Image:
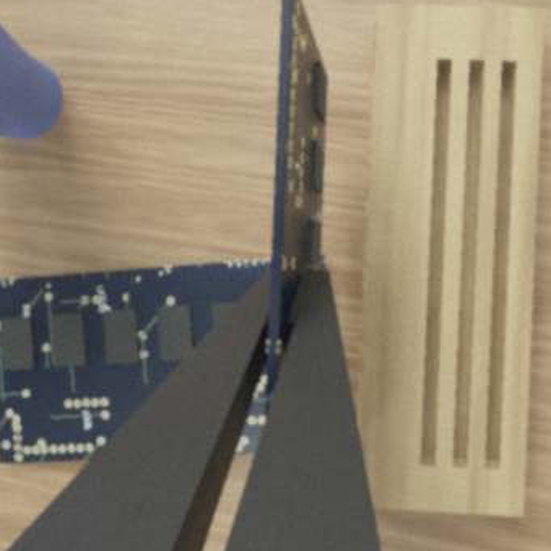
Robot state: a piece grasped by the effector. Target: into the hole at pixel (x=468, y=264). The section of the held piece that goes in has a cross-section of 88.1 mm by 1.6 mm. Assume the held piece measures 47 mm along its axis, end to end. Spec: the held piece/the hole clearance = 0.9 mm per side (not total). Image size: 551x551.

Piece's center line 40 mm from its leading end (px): (284, 294)
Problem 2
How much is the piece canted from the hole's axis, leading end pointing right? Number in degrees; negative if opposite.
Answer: 0
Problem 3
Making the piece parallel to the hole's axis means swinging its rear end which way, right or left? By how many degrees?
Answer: 0°
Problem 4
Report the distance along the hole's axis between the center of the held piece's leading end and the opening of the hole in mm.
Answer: Unclear when looking along the axis: probably 0 to 8 mm. A side view would help.
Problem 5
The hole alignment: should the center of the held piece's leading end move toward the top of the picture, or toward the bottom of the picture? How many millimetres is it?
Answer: Up, 3.5 mm
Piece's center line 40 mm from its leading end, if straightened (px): (282, 294)
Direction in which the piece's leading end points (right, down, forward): [0.03, 0.00, 1.00]
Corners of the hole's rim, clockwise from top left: (468, 61), (484, 62), (467, 465), (452, 465)
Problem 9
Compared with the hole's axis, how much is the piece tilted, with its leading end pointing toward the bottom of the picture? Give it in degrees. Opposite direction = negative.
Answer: 0
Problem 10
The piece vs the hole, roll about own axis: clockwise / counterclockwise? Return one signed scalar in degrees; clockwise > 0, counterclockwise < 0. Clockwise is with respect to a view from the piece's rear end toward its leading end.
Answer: 0
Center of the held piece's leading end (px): (316, 280)
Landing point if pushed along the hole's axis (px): (318, 279)
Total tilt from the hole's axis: 0°
